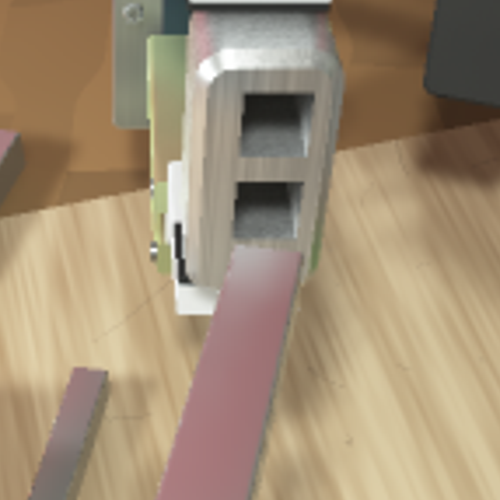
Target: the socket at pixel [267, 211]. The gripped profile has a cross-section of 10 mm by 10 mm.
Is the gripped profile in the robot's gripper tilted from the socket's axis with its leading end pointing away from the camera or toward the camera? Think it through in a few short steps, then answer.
Leading end at [265, 279]
30 mm back along its center line: [234, 401]
If it were straight, that would be at [286, 423]
The difference has a component of 24.7 px toward the camera
At about 5.95 px/mm, that's 24.7 / 5.95 = 4.2 mm
Its tail end leans asin(4.2 / 30) = 8° that way, so its leading end points away from the camera
So: Away

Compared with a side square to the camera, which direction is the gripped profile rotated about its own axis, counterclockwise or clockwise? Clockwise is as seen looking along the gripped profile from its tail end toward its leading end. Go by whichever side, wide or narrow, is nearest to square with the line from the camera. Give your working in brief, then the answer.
Across its leading end, its midline runs from [230, 275] to [300, 284]
Square to the camera, that would run from [231, 271] to [300, 288]
So it's rolled about 7° counterclockwise
So: Counterclockwise

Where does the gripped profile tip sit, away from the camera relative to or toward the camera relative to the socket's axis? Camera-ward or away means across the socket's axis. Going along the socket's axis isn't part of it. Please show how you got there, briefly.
Leading end at [265, 279], socket at [267, 211]
Gap along the axis ≈ 30.3 mm
Pushed straight in, it lands at [249, 167]
Its miss has a component of 46.4 px toward the camera
Scale that way ≈ 5.35 px/mm
Offset = 46.4 / 5.35 = 8.7 mm
So: Toward

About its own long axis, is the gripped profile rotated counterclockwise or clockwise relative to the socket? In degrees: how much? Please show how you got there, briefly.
Across its leading end, its midline runs from [230, 275] to [300, 284]
Matched to the socket, that would run from [230, 275] to [300, 284]
So it's rolled about 0°
So: 0°

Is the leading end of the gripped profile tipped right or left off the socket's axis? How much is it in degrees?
Right, 11°
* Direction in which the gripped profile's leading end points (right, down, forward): [0.22, -0.63, 0.74]
